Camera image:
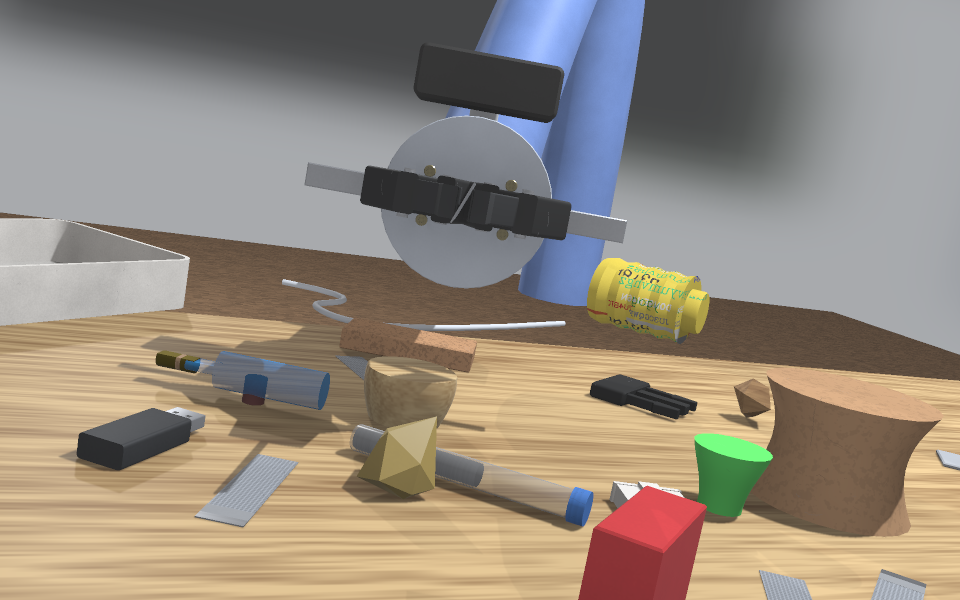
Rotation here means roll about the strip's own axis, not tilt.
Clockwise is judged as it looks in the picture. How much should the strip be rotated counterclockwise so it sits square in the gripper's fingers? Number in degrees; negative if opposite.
21.1
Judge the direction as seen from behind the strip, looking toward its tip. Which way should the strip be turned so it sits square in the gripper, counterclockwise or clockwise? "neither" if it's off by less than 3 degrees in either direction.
Clockwise
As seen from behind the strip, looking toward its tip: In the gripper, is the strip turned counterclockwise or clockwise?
Counterclockwise
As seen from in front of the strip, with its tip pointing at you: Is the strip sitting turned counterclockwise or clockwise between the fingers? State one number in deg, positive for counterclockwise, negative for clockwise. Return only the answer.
-21.1
